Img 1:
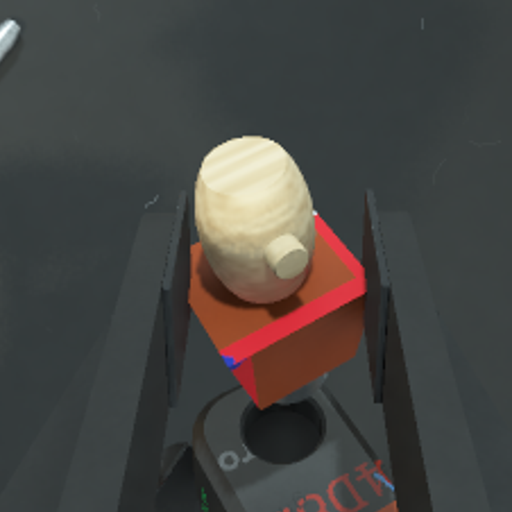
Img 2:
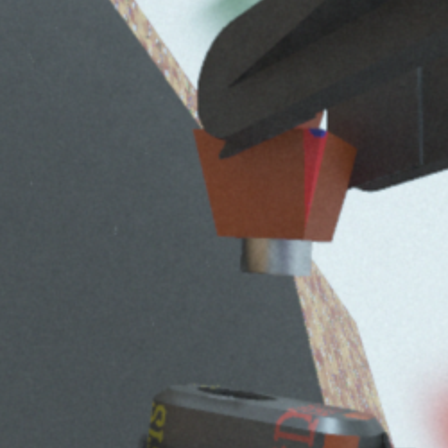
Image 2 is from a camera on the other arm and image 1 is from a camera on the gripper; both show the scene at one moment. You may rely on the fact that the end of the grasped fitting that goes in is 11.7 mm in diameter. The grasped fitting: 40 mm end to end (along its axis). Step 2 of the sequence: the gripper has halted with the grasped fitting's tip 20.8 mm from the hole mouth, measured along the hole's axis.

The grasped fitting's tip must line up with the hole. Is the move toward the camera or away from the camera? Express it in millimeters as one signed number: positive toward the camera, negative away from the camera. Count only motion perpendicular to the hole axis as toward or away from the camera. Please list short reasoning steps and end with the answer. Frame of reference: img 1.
Img 1: tip at (288, 369), hole at (283, 425)
Img 2: tip at (275, 273), hole at (236, 393)
Let g be the gap along the axis, d the offset away from img 1's camera, and s the offset to the right in img 1
s ≈ 0.7 mm
In img 1 it looks 7.4 mm out along the axis: 0.55 g + 0.83 d = 7.4
In img 2 it looks 20.4 mm out along the axis: 1.0 g + 0.07 d + 0.06 s = 20.4
Solving: g = 20.7 mm, d = -4.8 mm
So: -4.8
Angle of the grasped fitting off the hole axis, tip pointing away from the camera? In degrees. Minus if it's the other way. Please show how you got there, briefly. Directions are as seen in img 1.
If it were straight, the grasped fitting would be seen about 37° from end-on
It's seen about 36° from end-on
Its back end leans 37 - 36 = 1° toward the camera, so its tip points away from the camera
So: +1
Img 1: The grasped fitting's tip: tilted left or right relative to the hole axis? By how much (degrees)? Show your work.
Tip at (288, 369)
30 mm back along its center line: (256, 223)
If it were straight, that would be at (293, 217)
The difference has a component of 36.3 px left
At about 8.19 px/mm, that's 36.3 / 8.19 = 4.4 mm
Its back end leans asin(4.4 / 30) = 8° that way, so its tip points right
So: 8° right
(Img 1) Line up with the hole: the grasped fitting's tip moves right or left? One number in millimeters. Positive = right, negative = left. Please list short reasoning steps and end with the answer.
Tip at (288, 369), hole at (283, 425)
Gap along the axis ≈ 20.8 mm
Pushed straight in, it lands at (286, 452)
Its miss has a component of 4.2 px right
Scale that way ≈ 6.32 px/mm
Offset = 4.2 / 6.32 = 0.7 mm
So: -0.7
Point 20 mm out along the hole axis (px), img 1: (284, 345)
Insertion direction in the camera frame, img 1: [-0.05, 0.80, 0.60]
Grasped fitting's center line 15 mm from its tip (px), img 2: (279, 179)
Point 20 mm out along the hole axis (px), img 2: (253, 276)
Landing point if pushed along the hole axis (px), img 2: (257, 398)
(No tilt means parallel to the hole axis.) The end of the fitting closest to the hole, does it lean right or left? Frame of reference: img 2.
It leans right.
